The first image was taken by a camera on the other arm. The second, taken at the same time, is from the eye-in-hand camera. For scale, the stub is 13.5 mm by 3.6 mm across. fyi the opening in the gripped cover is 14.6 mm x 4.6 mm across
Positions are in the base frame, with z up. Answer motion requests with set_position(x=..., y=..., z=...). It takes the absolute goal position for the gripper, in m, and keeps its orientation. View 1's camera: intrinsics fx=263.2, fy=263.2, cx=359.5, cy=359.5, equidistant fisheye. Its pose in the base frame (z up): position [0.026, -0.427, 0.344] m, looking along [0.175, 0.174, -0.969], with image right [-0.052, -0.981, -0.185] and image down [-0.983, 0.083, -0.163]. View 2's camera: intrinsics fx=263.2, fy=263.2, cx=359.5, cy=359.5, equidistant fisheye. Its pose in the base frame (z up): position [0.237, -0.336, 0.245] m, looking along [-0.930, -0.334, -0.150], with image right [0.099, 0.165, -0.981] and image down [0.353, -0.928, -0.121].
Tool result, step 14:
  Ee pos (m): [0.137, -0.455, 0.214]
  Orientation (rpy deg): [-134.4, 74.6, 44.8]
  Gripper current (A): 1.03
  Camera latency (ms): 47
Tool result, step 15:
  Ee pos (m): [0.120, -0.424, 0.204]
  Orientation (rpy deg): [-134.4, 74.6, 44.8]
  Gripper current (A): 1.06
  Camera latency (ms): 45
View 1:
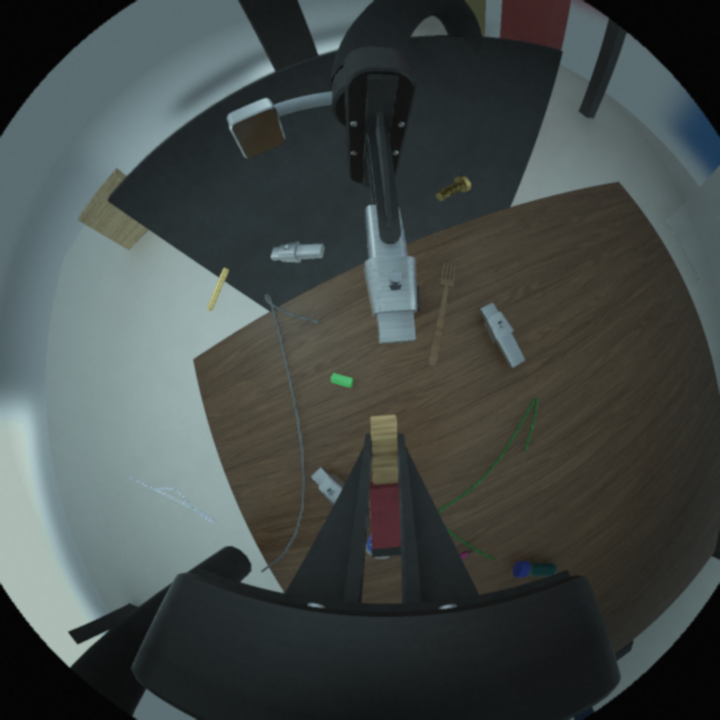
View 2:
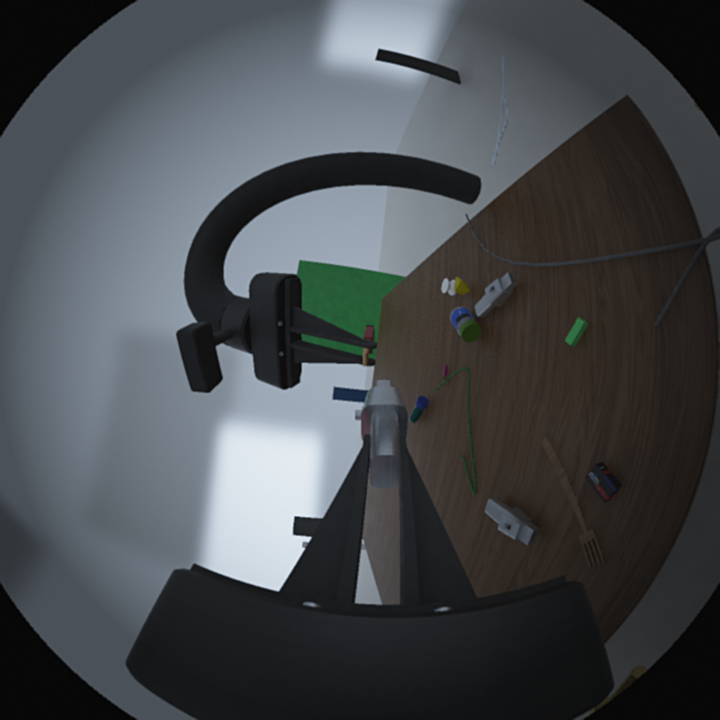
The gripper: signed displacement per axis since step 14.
[-0.017, 0.031, -0.010]
